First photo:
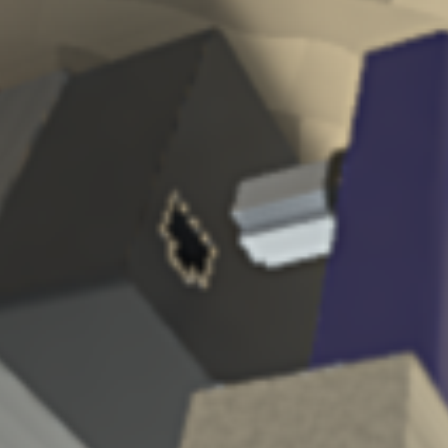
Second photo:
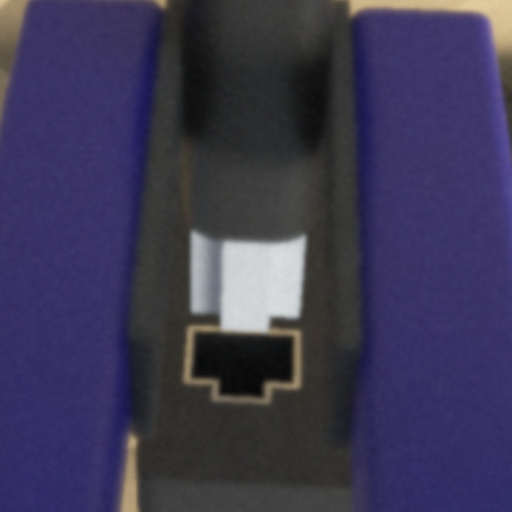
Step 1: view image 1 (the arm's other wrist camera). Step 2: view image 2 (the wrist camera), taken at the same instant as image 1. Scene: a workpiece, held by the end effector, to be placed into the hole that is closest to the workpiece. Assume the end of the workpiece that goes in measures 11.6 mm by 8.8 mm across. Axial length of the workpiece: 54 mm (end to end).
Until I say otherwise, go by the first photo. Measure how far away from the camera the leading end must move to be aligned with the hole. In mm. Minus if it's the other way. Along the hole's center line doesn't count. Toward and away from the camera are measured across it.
-0.1

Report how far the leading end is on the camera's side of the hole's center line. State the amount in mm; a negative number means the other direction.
-0.1
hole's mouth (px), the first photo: (188, 240)
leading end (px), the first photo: (253, 224)
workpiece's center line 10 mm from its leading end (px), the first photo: (313, 209)
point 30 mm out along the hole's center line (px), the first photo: (365, 197)
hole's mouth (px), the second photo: (243, 356)
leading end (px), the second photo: (246, 292)
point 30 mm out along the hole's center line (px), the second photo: (250, 177)
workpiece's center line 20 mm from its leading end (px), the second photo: (251, 165)
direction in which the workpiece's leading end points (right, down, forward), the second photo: [-0.01, 0.75, 0.66]
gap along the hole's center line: 11.5 mm
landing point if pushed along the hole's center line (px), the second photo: (243, 356)
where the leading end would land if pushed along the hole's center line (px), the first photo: (189, 240)
